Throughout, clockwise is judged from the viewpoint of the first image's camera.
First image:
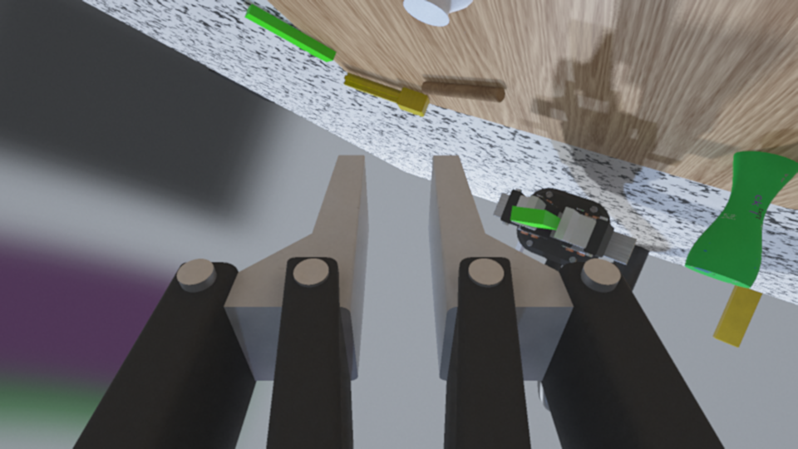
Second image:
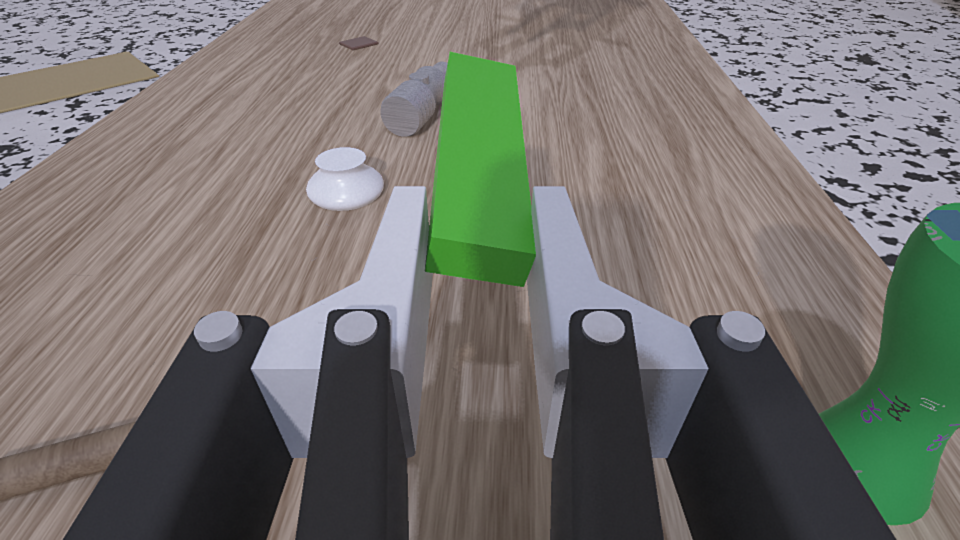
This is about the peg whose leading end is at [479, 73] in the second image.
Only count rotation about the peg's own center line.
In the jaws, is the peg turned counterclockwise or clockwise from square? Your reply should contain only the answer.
counterclockwise
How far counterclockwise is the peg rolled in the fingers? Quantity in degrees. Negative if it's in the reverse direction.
+12.3
